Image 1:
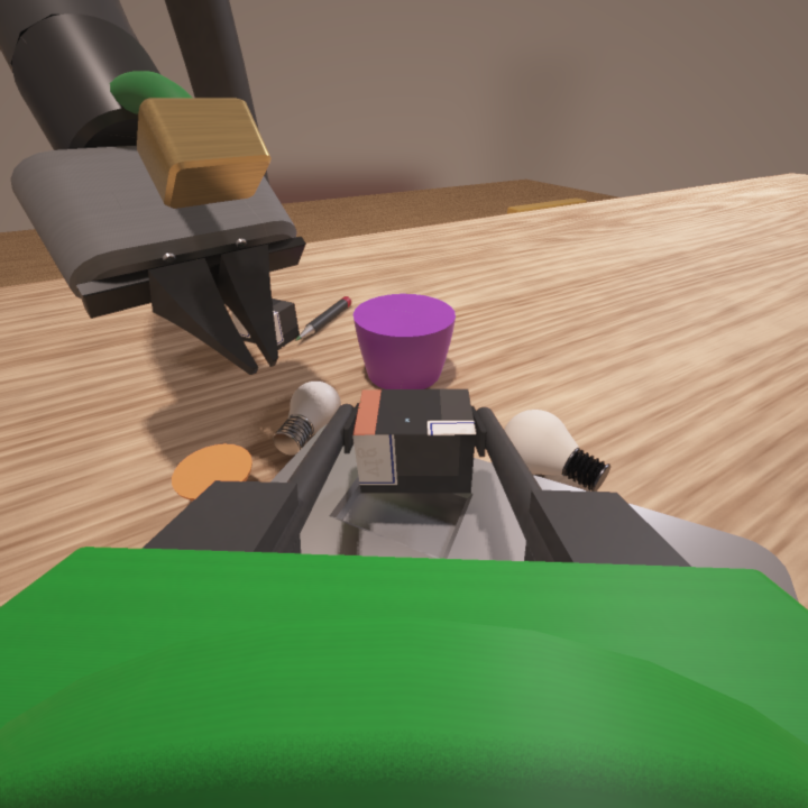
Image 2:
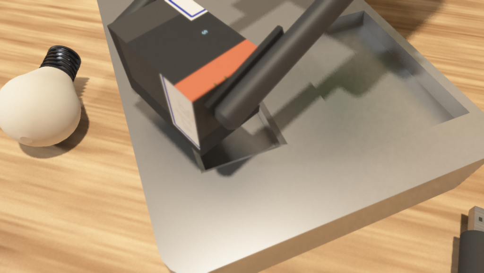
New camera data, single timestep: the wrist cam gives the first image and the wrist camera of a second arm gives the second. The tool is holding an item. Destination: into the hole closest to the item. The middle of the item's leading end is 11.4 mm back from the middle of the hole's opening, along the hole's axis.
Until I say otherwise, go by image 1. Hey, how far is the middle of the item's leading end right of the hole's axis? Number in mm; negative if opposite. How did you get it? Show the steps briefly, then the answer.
Leading end at x=416, y=467, hole at x=403, y=504
Gap along the axis ≈ 11.4 mm
Pushed straight in, it lands at x=415, y=486
Its miss has a component of 12.2 px right
Scale that way ≈ 2.32 px/mm
Offset = 12.2 / 2.32 = 5.3 mm
Final answer: +5.3

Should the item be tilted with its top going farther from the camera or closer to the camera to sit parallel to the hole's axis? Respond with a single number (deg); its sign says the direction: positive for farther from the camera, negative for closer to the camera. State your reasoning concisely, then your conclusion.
Leading end at x=416, y=467
30 mm back along its center line: x=414, y=411
If it were straight, that would be at x=417, y=411
The difference has a component of 0.8 px farther from the camera
At about 1.6 px/mm, that's 0.8 / 1.6 = 0.5 mm
Its top leans asin(0.5 / 30) = 1° that way, so its leading end points closer to the camera
Final answer: -1

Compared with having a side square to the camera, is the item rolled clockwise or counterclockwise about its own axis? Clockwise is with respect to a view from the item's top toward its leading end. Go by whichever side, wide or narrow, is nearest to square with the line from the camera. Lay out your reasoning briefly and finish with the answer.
Across its leading end, its midline runs from x=365, y=467 to x=467, y=467
Square to the camera, that would run from x=365, y=469 to x=467, y=466
So it's rolled about 2° clockwise
Final answer: clockwise

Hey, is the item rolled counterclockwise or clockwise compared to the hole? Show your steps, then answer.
Across its leading end, its midline runs from x=365, y=467 to x=467, y=467
Matched to the hole, that would run from x=370, y=454 to x=465, y=482
So it's rolled about 22° counterclockwise
Final answer: counterclockwise

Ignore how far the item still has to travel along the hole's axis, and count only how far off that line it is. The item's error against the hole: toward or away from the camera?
Away

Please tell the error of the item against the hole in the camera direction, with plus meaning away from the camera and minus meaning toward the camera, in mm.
+10.4 mm
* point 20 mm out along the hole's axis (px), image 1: x=403, y=471
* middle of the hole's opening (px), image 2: x=223, y=111
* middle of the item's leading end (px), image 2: x=194, y=99
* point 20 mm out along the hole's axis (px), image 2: x=221, y=77
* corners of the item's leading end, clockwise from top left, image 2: x=131, y=88, x=188, y=53, x=259, y=112, x=201, y=157
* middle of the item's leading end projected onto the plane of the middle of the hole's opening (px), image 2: x=197, y=117
